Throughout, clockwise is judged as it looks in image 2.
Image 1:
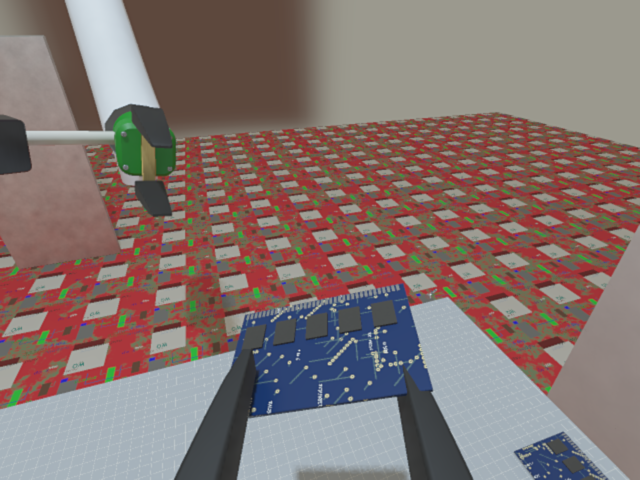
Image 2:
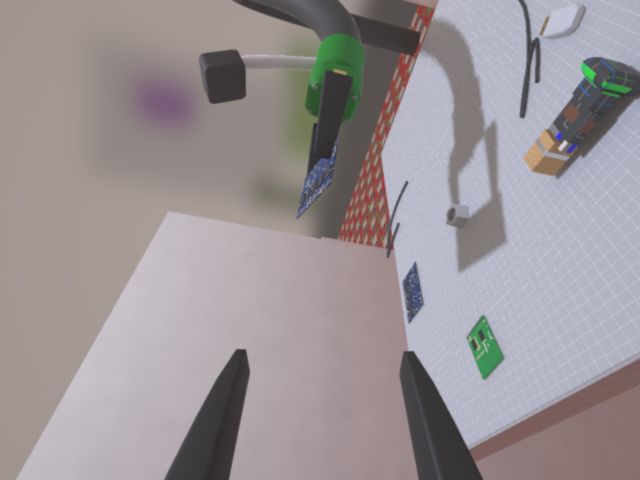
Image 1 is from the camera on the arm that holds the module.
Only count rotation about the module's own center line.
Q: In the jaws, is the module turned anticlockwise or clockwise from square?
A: clockwise

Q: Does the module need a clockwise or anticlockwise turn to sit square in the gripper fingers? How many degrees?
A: anticlockwise, 16°

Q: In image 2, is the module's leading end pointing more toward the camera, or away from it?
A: toward
